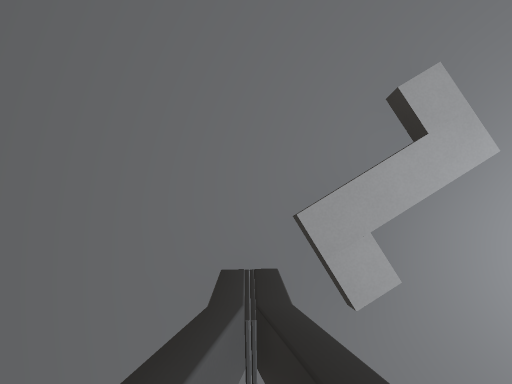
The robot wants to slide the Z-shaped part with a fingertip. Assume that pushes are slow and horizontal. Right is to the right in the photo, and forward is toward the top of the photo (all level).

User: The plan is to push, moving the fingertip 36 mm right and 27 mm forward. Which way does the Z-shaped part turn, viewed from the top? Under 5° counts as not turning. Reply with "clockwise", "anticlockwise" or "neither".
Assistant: neither

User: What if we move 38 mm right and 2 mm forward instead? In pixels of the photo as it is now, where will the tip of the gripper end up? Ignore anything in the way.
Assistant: [361, 288]
